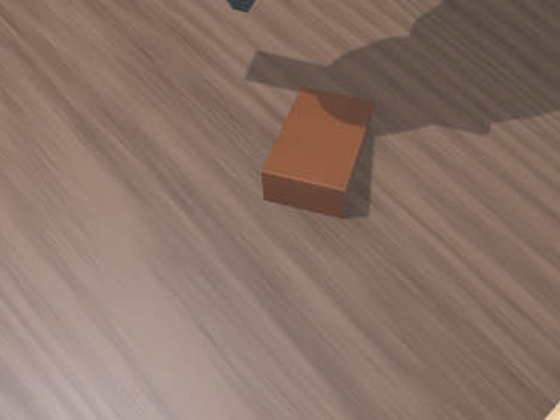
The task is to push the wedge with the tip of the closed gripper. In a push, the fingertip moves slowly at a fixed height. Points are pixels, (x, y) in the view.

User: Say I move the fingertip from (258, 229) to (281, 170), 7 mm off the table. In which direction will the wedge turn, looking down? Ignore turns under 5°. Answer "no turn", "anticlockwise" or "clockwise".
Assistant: clockwise
